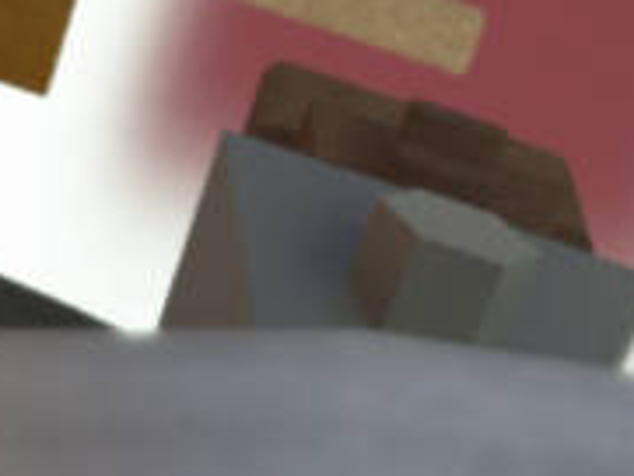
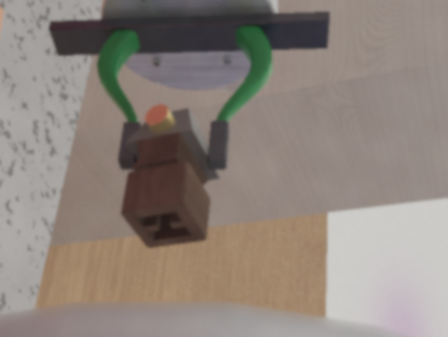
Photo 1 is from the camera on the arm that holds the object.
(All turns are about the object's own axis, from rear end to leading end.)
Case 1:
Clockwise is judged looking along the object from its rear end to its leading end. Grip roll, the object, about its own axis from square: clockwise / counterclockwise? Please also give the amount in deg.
Clockwise, 16 deg

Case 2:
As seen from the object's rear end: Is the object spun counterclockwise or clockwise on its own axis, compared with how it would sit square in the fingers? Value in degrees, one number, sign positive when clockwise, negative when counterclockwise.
16

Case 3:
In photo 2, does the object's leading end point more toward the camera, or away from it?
Toward
